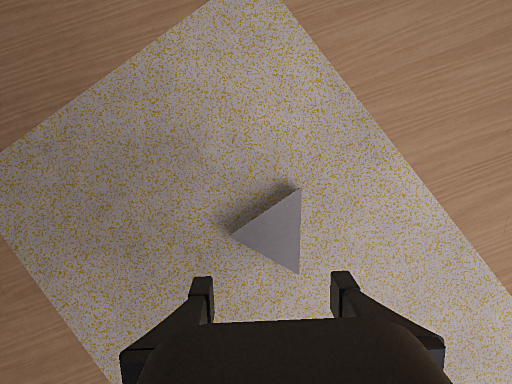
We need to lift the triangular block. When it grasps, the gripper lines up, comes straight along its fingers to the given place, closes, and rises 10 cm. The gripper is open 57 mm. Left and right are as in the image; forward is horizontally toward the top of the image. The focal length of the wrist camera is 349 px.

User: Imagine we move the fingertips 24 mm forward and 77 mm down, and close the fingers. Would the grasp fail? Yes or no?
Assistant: No
